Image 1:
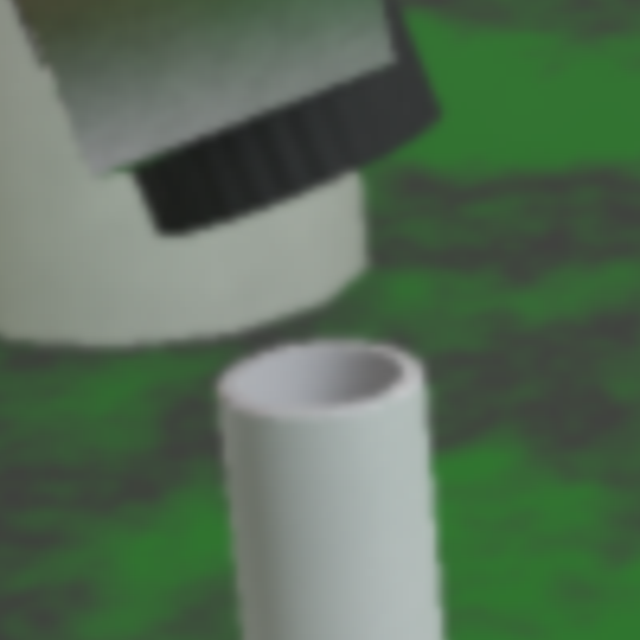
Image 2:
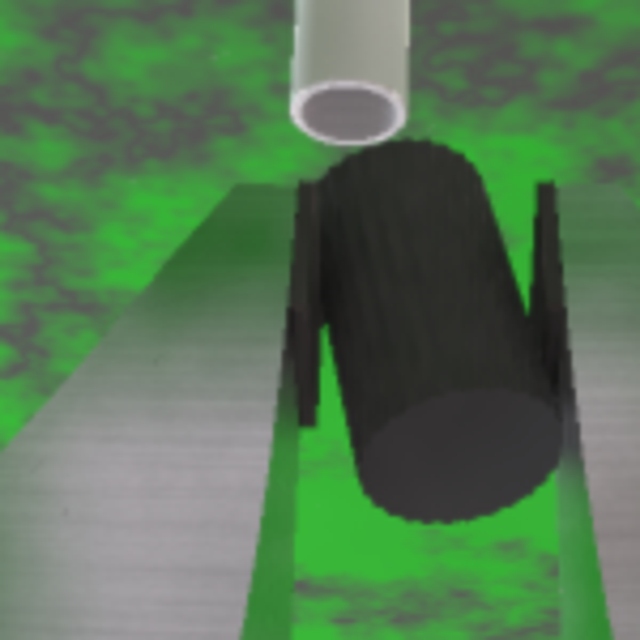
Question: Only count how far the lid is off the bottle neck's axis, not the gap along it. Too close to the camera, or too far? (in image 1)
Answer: Too far.
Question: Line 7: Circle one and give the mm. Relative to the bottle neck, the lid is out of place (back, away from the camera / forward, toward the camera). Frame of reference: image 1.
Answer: Back, away from the camera, 4.6 mm
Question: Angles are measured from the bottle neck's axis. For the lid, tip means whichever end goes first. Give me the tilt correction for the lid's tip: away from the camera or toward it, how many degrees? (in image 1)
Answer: Away from the camera, 9°
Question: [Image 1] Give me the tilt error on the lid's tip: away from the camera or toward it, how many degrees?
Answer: Toward the camera, 9°
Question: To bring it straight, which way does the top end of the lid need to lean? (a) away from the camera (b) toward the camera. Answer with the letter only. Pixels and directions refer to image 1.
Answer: b
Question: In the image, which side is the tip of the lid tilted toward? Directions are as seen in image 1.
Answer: Right
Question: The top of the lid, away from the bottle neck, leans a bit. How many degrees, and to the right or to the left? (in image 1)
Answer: 18° to the left
